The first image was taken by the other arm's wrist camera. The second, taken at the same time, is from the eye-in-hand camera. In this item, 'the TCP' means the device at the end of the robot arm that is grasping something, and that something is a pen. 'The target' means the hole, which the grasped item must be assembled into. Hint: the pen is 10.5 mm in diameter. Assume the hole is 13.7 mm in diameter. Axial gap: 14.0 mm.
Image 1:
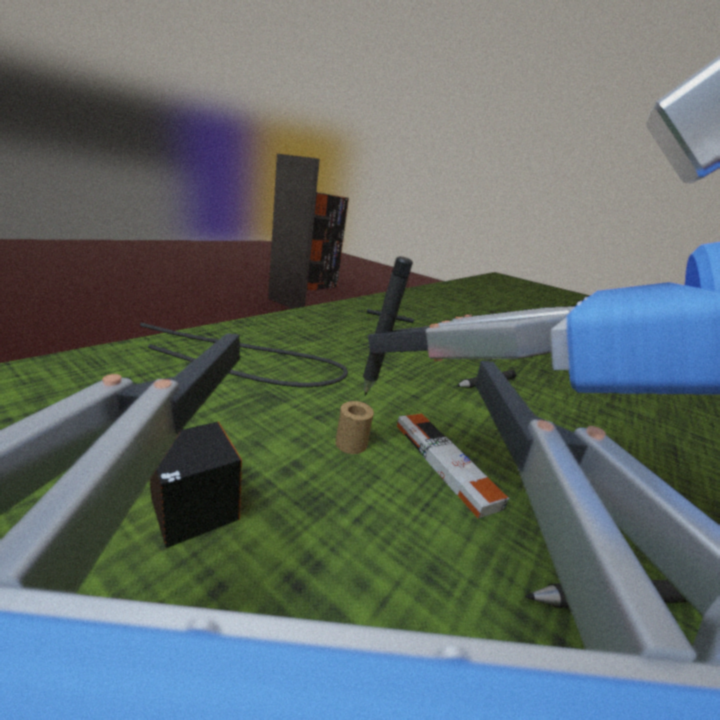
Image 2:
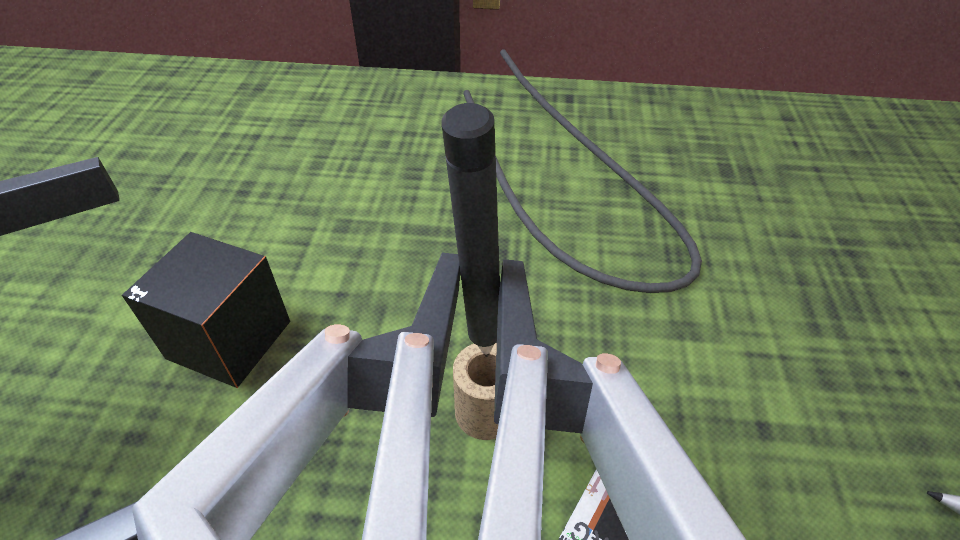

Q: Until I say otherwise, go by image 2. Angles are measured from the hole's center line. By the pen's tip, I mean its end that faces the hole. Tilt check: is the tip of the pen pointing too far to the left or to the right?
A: right
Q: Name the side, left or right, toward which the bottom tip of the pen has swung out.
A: right
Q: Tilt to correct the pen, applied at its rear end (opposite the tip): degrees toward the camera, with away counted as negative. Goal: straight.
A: -7°
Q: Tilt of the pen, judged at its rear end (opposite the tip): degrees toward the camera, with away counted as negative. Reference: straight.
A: 7°
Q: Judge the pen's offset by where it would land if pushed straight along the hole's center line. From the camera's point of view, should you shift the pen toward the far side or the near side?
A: The far side
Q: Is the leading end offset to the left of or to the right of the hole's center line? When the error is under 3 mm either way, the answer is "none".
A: none
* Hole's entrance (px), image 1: (357, 409)
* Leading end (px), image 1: (365, 395)
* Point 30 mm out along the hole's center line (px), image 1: (364, 373)
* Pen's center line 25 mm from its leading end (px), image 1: (373, 365)
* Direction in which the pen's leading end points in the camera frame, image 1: [-0.22, 0.85, 0.49]
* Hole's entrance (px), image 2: (486, 368)
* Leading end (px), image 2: (486, 355)
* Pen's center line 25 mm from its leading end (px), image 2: (483, 316)
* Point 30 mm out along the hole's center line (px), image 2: (488, 316)
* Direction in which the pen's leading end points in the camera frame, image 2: [0.05, 0.59, 0.81]
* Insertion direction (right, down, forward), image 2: [-0.01, 0.68, 0.73]
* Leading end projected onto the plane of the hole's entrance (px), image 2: (486, 378)
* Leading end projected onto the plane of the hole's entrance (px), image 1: (361, 412)
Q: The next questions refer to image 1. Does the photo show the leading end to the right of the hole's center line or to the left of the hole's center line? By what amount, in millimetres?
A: 4 mm right
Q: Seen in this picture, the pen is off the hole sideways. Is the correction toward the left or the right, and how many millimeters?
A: Toward the left, 4 mm
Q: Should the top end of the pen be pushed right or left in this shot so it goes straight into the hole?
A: Left.
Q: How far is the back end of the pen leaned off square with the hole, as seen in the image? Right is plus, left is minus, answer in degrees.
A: 5°
